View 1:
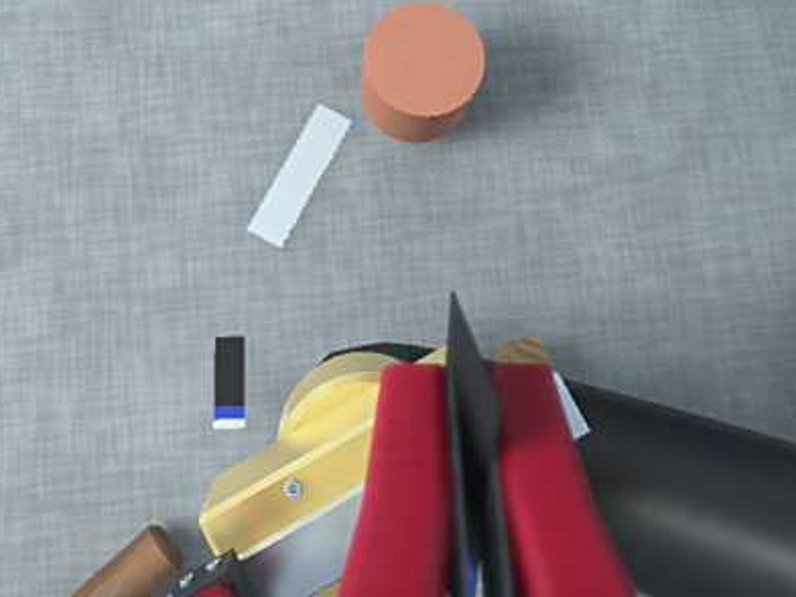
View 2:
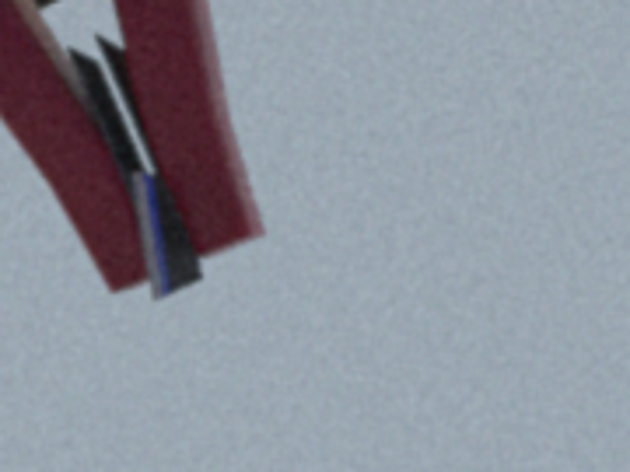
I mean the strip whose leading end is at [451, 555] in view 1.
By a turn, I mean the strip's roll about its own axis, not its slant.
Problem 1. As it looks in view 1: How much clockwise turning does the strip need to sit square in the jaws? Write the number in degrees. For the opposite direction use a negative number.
15

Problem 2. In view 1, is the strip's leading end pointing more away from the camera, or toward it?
away

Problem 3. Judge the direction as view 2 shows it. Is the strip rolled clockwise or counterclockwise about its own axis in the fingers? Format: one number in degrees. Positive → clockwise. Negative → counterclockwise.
15

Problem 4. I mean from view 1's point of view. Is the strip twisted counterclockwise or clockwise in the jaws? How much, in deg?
15° counterclockwise

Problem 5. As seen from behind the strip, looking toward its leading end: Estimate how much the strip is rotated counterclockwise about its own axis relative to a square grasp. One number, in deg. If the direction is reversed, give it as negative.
15
